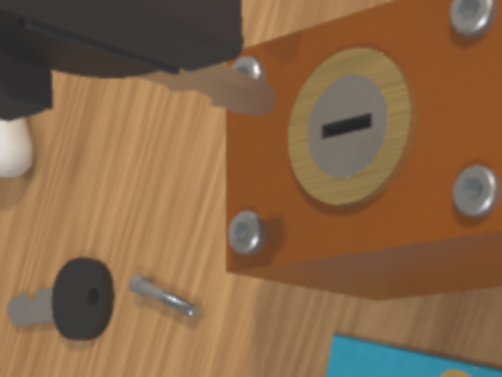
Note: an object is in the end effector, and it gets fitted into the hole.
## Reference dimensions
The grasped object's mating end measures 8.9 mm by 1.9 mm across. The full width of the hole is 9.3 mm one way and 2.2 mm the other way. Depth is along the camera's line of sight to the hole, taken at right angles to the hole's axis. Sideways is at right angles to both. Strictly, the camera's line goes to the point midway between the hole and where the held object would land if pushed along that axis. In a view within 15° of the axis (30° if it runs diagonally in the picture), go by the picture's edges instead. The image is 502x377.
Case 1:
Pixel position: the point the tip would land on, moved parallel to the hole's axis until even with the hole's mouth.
x=326, y=131

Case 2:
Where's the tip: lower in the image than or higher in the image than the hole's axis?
Lower

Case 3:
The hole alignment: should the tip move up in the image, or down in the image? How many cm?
0.2 cm up

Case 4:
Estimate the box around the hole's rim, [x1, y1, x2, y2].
[322, 112, 372, 139]

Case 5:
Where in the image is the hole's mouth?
x=346, y=126

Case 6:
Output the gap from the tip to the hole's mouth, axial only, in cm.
1.3

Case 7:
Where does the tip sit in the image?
x=264, y=107

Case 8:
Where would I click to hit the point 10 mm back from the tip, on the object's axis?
x=210, y=84

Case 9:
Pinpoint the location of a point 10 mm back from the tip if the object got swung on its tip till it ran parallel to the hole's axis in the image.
x=209, y=85

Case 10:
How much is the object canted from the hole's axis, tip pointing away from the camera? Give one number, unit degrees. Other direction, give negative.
1

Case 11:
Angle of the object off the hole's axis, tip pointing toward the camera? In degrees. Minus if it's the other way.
-1

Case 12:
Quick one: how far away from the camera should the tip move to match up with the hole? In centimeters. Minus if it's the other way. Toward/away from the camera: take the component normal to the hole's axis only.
-0.3

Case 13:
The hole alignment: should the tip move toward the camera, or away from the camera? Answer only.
Toward

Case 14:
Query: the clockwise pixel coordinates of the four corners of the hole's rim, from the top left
x=322, y=124, x=371, y=112, x=372, y=127, x=322, y=139

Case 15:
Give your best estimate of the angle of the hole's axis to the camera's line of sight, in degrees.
43
